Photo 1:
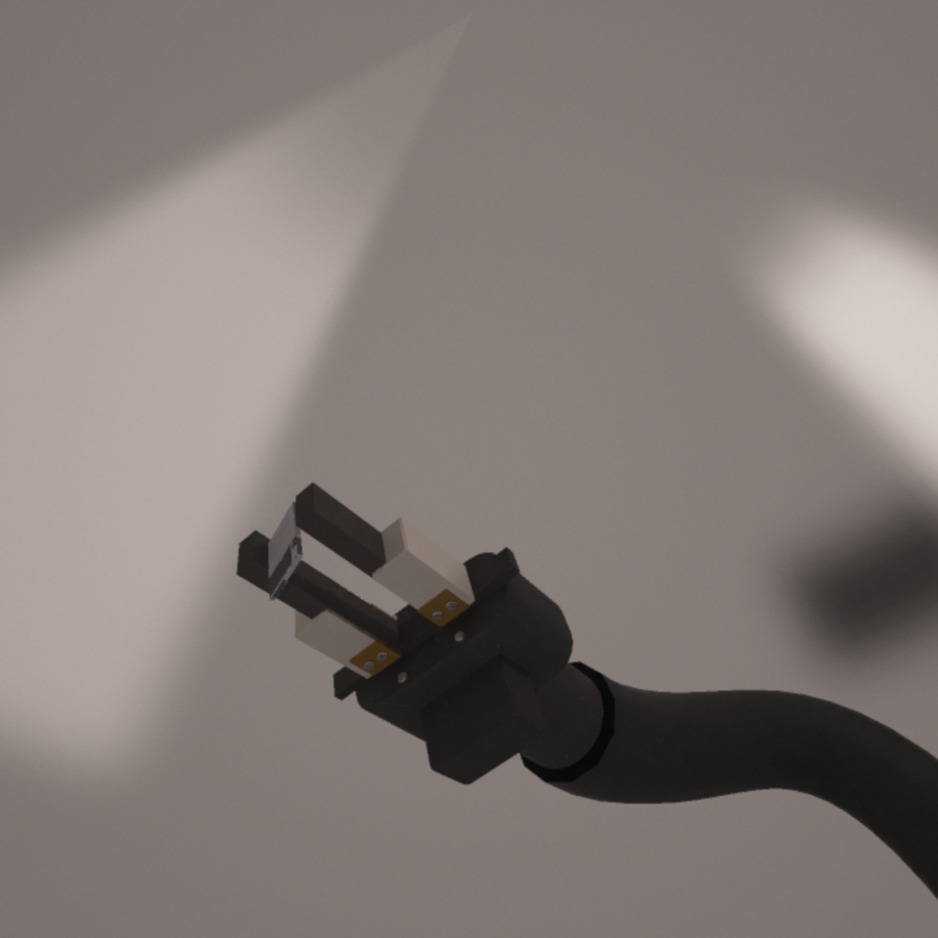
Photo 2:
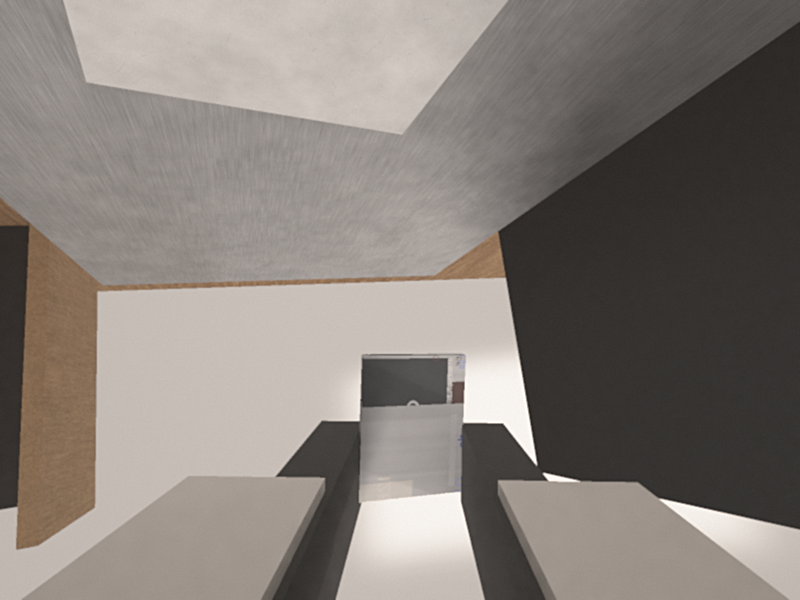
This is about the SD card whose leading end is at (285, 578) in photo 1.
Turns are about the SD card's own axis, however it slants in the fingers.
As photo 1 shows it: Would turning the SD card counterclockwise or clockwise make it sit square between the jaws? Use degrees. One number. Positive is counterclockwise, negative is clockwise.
-18
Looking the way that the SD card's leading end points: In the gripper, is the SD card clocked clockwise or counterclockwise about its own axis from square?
clockwise
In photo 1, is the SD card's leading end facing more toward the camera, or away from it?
toward
